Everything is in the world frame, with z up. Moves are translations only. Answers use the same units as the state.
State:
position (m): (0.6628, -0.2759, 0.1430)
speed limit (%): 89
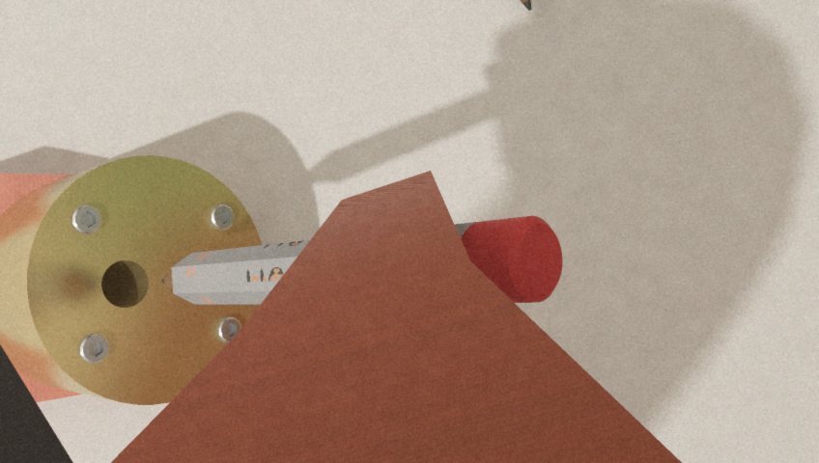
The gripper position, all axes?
(0.6628, -0.2759, 0.1430)
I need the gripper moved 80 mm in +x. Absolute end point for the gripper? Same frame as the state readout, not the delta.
(0.7428, -0.2759, 0.1430)
